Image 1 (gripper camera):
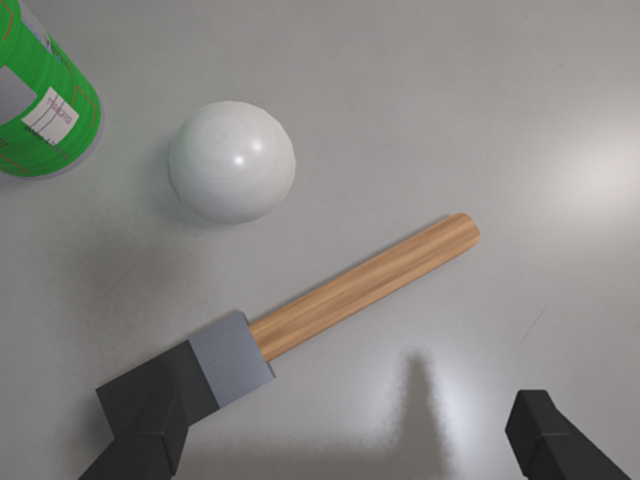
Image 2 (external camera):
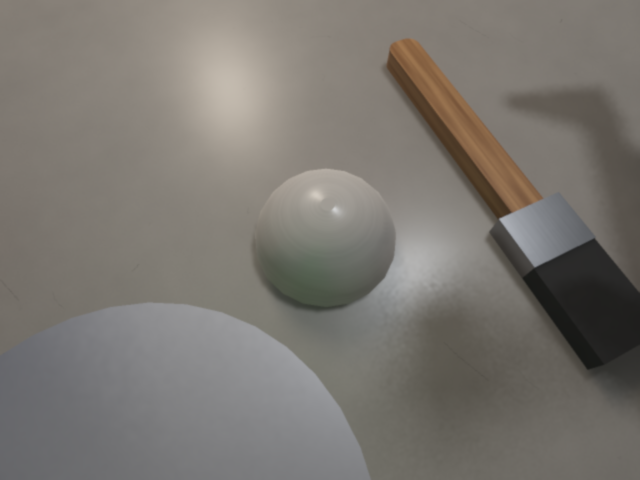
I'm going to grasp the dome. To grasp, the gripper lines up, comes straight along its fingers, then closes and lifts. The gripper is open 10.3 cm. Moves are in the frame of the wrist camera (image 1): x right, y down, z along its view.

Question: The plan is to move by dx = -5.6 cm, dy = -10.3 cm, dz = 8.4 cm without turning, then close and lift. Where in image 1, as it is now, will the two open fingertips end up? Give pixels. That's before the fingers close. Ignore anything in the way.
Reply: [125, 143] and [328, 144]

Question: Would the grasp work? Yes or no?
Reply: Yes

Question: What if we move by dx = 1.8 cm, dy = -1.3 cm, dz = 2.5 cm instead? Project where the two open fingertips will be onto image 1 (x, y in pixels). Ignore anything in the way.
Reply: [252, 349] and [529, 350]

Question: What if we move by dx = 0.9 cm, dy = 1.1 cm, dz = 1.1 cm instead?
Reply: [220, 431] and [521, 431]

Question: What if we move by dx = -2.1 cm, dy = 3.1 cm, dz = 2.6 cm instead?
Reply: [151, 466] and [425, 466]

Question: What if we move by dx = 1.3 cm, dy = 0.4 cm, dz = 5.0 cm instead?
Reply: [251, 375] and [489, 376]

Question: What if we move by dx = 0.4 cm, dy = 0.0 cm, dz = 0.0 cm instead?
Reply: [199, 409] and [524, 410]

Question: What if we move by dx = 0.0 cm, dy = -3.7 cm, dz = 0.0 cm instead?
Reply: [185, 293] and [509, 294]
